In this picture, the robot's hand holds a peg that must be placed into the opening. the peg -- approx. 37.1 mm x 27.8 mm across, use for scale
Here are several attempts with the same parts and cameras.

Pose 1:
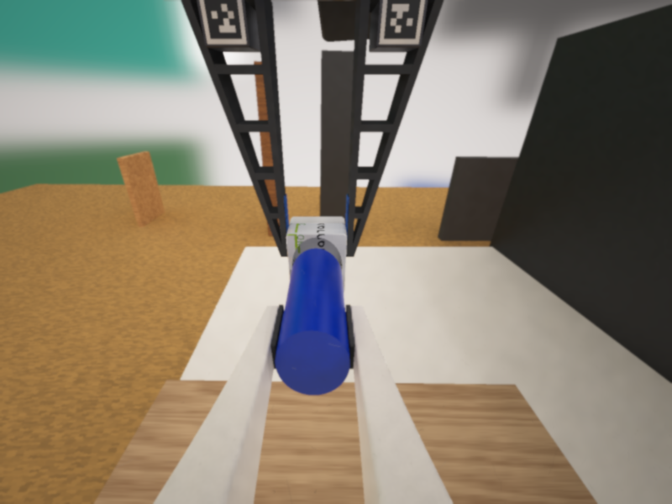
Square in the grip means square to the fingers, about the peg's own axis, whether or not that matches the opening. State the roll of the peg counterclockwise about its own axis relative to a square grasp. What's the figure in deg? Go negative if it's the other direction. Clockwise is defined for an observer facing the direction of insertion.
0
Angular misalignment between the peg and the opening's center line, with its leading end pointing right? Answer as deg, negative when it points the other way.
0
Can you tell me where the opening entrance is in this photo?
(317, 266)
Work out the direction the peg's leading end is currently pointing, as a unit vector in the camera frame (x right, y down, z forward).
[0.00, -0.51, 0.86]

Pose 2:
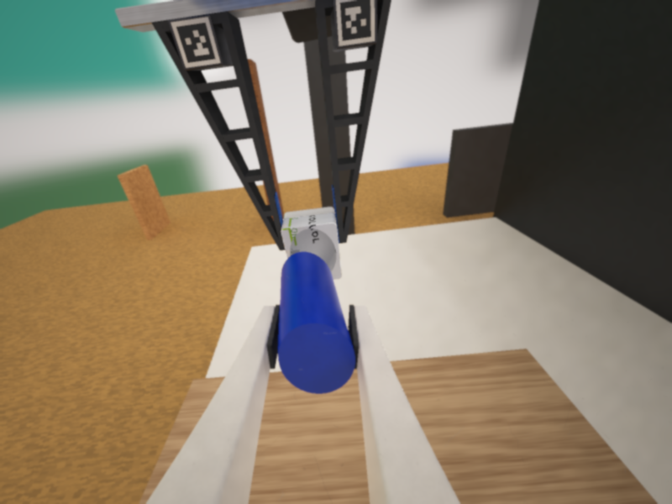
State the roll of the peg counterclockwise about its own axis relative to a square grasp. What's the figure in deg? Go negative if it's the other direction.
16
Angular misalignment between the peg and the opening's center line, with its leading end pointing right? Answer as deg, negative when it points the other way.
-5
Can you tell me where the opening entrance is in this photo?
(313, 255)
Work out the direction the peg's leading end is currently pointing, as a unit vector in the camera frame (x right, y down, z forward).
[-0.12, -0.44, 0.89]

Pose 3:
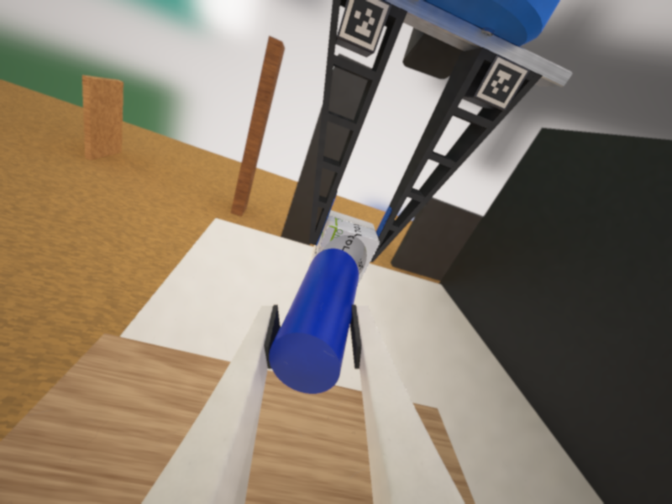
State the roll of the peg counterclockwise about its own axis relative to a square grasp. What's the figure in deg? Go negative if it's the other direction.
-9
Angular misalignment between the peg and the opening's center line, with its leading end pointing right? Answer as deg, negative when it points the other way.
13
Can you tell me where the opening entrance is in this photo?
(341, 262)
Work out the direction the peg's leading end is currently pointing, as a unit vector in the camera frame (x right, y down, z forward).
[0.22, -0.53, 0.82]

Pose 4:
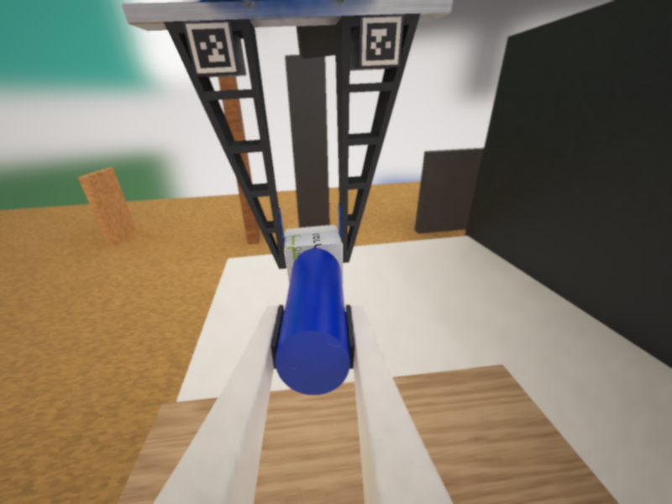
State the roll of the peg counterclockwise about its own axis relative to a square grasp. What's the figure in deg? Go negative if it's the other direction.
0
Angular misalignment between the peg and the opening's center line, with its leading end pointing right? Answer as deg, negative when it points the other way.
6
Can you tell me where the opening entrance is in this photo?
(315, 275)
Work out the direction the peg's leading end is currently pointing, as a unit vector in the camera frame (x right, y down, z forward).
[0.00, -0.51, 0.86]

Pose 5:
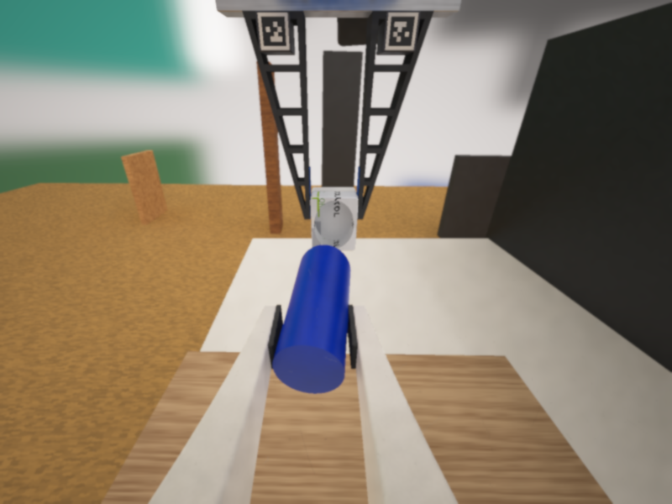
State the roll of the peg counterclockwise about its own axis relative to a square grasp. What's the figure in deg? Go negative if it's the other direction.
-3
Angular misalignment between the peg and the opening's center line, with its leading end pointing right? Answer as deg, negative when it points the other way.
7
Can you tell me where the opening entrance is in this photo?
(333, 225)
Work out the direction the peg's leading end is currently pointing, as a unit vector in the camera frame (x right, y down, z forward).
[0.11, -0.63, 0.76]
